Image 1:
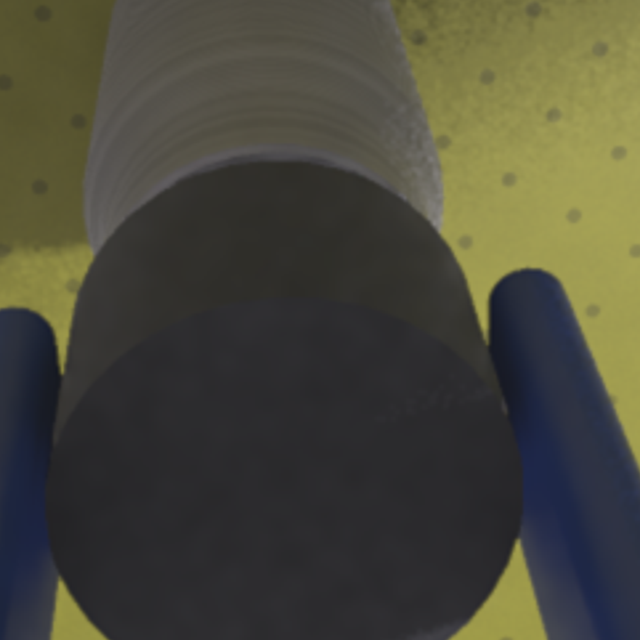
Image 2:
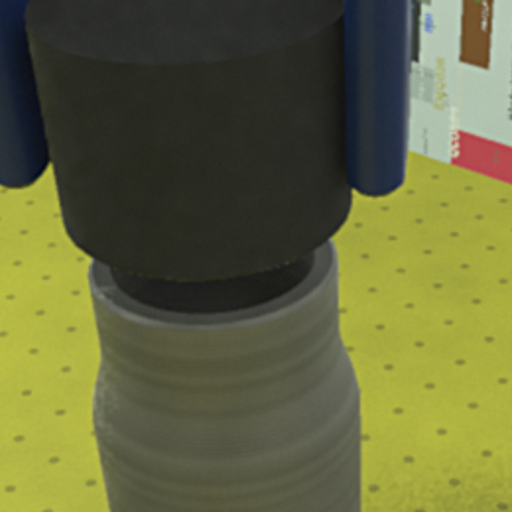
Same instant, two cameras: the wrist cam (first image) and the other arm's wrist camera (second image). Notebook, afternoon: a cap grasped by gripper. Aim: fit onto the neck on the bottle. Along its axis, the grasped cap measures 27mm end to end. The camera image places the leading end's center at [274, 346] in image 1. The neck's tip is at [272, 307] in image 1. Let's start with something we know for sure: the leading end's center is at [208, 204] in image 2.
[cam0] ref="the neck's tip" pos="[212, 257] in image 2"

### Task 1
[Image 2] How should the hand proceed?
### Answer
It's lined up and straight, so slide it straight on.
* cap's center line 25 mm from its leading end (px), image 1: [285, 499]
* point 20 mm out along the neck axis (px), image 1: [280, 414]
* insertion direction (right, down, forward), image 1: [-0.07, -0.41, 0.91]
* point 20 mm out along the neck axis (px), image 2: [199, 117]
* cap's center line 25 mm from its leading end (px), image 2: [189, 13]
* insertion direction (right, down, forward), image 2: [0.03, 0.76, 0.65]
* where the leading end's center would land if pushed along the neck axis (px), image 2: [213, 257]
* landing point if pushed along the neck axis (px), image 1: [271, 306]

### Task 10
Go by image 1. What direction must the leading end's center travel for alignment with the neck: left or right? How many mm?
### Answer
right, 0.1 mm
